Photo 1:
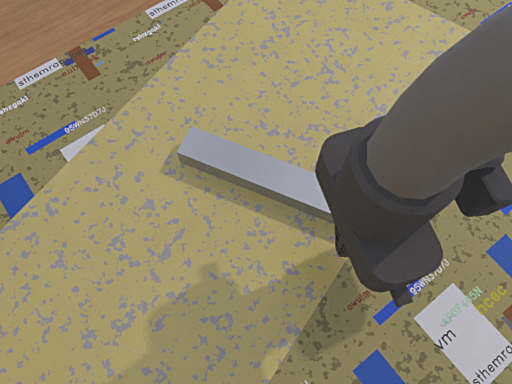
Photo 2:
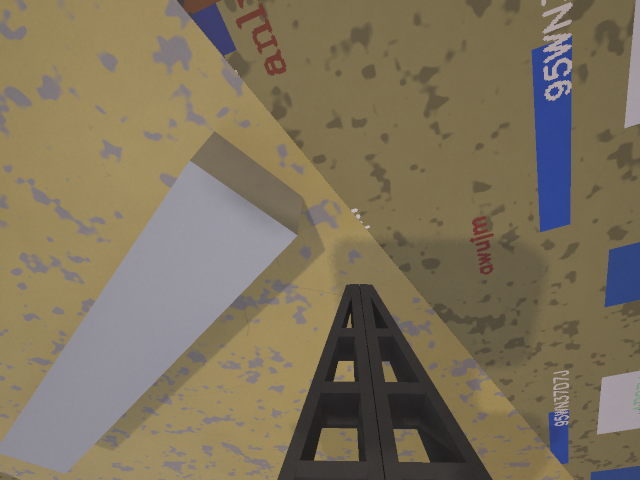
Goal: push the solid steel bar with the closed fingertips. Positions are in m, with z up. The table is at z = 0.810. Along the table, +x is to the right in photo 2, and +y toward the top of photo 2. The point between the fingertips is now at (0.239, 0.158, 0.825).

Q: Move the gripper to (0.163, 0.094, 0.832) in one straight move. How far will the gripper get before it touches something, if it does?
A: All the way
